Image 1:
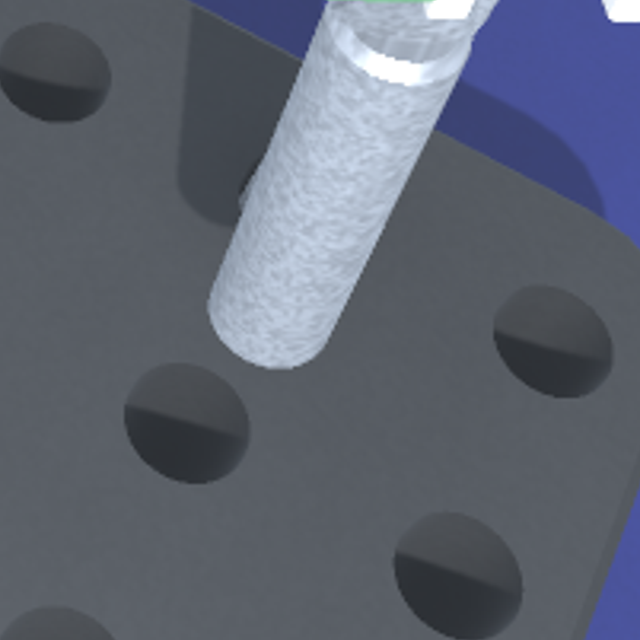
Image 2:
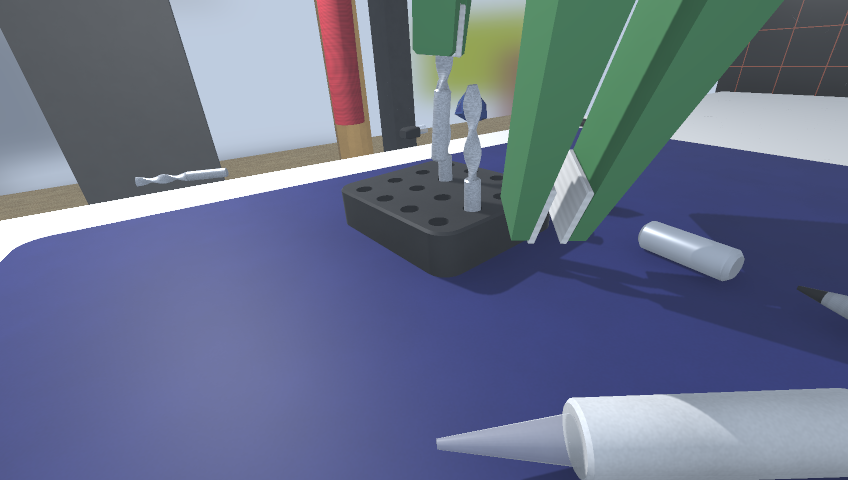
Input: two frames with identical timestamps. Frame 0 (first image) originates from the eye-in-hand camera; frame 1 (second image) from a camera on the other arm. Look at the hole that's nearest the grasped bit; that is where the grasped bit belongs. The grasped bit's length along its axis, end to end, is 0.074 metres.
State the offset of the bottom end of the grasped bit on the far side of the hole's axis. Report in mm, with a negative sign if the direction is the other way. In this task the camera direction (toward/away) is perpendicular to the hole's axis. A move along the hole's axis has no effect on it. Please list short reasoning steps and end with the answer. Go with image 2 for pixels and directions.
Image 2: bottom at x=439, y=160, hole at x=442, y=197
Image 1: bottom at x=266, y=319, hole at x=187, y=422
Let g be the gap along the axis, d the offset away from image 2's camera, and s the offset to the right in image 2
s ≈ -1.0 mm
In image 2 it looks 18.8 mm out along the axis: 0.94 g + 0.35 d = 18.8
In image 1 it looks 8.6 mm out along the axis: 0.47 g - 0.72 d + 0.51 s = 8.6
Solving: g = 19.9 mm, d = 0.3 mm
So: 0.3

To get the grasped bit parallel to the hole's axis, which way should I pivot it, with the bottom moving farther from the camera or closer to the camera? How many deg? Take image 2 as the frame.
Farther, 1°

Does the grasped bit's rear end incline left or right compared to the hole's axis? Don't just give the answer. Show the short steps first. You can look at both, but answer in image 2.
Bottom at x=439, y=160
30 mm back along its center line: x=442, y=97
If it were straight, that would be at x=436, y=97
The difference has a component of 5.8 px right
At about 2.13 px/mm, that's 5.8 / 2.13 = 2.7 mm
Its rear end leans asin(2.7 / 30) = 5° that way, so its bottom points left
So: Right
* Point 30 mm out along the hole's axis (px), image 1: x=309, y=236
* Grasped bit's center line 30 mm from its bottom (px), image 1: x=386, y=52
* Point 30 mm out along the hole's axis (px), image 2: x=440, y=140
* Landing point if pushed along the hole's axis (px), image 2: x=440, y=197
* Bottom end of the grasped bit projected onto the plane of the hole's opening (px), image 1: x=189, y=436

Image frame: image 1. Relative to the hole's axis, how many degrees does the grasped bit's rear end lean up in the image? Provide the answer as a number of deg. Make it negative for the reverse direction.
4
